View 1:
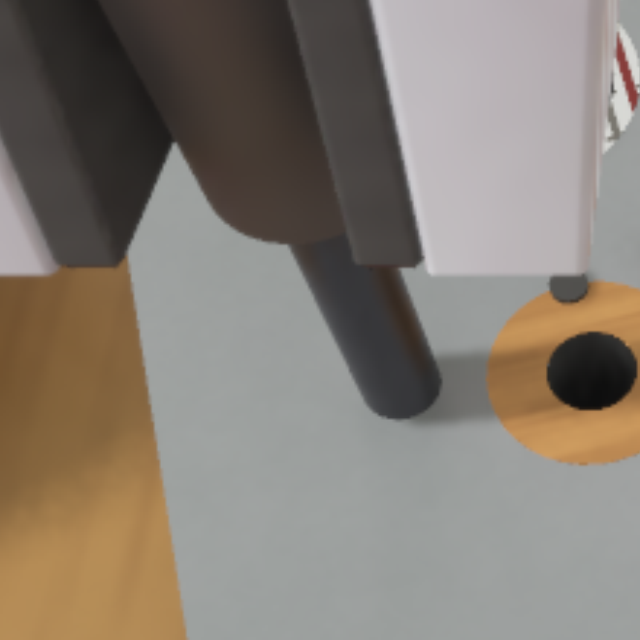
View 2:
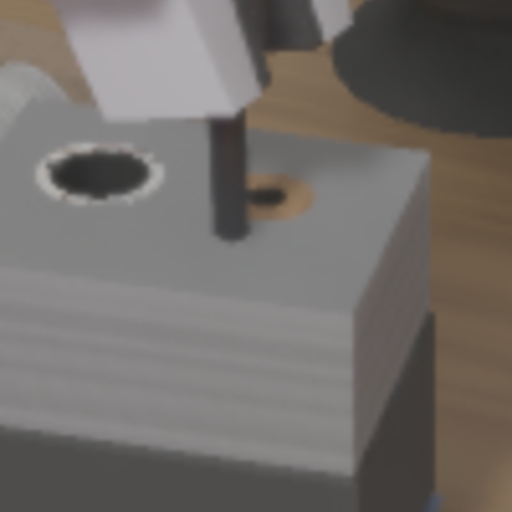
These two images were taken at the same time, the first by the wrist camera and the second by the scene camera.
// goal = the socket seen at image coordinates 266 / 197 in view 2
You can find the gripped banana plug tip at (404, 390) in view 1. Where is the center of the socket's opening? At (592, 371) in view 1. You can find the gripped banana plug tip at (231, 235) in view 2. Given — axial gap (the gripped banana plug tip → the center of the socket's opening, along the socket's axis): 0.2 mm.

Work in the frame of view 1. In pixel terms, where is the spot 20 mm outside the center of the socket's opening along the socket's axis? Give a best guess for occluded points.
(533, 102)
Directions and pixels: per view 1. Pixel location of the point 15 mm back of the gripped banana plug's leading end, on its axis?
(323, 205)
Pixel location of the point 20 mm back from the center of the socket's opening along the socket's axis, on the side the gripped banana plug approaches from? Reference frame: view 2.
(261, 31)
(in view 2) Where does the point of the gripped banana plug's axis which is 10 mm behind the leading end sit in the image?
(228, 153)
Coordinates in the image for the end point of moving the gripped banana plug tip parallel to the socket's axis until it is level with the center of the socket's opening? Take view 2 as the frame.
(231, 236)
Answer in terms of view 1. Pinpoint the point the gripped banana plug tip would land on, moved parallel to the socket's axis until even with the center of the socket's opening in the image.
(404, 392)
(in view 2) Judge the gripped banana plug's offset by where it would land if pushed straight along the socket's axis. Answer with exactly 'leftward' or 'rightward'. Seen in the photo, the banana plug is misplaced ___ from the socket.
leftward
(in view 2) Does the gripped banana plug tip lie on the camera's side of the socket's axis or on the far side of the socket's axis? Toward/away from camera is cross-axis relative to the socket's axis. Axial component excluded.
Camera's side
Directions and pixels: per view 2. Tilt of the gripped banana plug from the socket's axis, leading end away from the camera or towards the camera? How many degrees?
0.0 degrees
